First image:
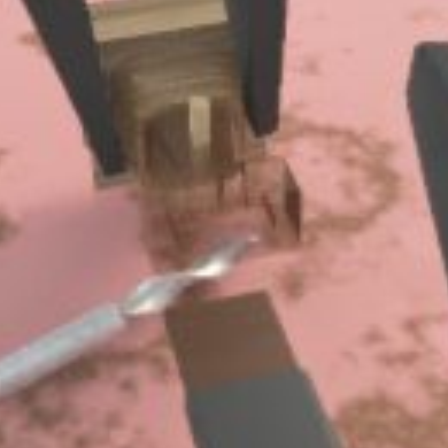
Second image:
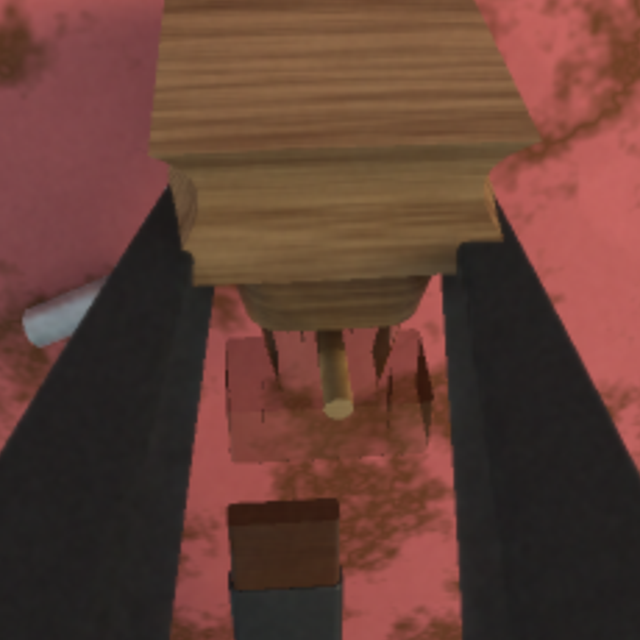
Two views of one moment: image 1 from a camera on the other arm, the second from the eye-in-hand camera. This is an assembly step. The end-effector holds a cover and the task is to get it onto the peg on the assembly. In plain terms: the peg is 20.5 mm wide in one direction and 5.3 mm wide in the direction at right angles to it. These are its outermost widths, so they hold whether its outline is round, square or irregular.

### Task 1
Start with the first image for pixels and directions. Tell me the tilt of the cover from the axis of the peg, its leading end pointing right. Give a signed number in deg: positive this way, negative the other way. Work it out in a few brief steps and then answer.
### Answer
Leading end at [227, 233]
50 mm back along its center line: [175, 103]
If it were straight, that would be at [175, 105]
The difference has a component of 1.0 px right
At about 4.05 px/mm, that's 1.0 / 4.05 = 0.2 mm
Its tail end leans asin(0.2 / 50) = 0° that way
So: 0

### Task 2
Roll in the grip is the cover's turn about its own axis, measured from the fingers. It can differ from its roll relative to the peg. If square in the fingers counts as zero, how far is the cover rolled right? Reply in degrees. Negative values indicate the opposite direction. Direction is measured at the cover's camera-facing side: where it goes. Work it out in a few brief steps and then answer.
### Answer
Across its leading end, its midline runs from [151, 247] to [302, 220]
Square in the fingers, that would run from [152, 254] to [301, 213]
So it's rolled about 6° right
So: 6

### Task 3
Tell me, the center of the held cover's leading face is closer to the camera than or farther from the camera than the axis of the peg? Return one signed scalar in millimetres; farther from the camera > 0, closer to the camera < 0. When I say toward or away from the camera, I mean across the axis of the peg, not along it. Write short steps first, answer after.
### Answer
The first image: leading end at [227, 233], peg at [216, 309]
The second image: leading end at [326, 421], peg at [283, 511]
Let g be the gap along the axis, d the offset away from the first image's camera, and s the offset to the right in the first image
s ≈ 7.3 mm
In the first image it looks 13.8 mm out along the axis: 0.72 g - 0.69 d + 0.02 s = 13.8
In the second image it looks 15.0 mm out along the axis: 0.63 g + 0.76 d - 0.16 s = 15.0
Solving: g = 21.9 mm, d = 3.1 mm
So: 3.1
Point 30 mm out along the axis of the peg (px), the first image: [181, 211]
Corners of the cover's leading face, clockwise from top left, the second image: [228, 390], [414, 380], [429, 453], [230, 465]
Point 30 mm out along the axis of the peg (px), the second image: [279, 395]
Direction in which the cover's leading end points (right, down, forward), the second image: [-0.01, 0.80, 0.60]
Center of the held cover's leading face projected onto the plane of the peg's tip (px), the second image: [325, 503]
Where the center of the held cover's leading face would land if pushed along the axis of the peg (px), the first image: [256, 306]
